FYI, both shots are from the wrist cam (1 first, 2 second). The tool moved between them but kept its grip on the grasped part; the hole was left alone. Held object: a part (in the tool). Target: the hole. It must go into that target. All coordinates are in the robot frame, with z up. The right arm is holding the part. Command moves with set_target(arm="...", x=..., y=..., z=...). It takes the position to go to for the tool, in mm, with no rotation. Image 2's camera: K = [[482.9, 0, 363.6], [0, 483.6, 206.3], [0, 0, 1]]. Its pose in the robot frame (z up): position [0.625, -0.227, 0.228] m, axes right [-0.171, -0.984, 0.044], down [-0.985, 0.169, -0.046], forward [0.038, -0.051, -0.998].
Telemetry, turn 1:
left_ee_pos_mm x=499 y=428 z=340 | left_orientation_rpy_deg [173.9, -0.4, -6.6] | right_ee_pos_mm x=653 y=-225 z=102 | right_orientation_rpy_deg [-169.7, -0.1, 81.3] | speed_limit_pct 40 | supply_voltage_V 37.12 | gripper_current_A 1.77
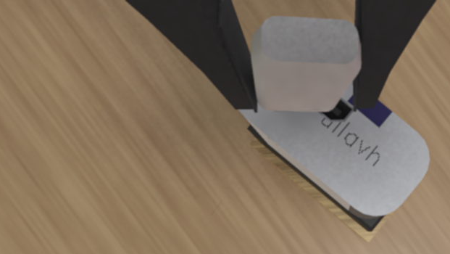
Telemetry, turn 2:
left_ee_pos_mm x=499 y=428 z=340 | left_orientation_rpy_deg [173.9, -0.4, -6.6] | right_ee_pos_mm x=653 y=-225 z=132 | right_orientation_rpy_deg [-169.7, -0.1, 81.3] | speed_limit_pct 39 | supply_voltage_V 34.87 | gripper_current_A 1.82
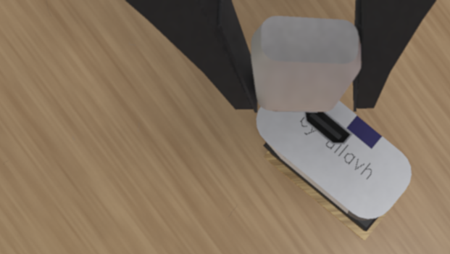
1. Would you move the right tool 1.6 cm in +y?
set_target(arm="right", x=653, y=-209, z=132)
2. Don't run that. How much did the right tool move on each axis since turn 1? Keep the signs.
x=0 y=0 z=30
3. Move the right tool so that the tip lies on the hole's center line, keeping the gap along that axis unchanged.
set_target(arm="right", x=654, y=-231, z=132)
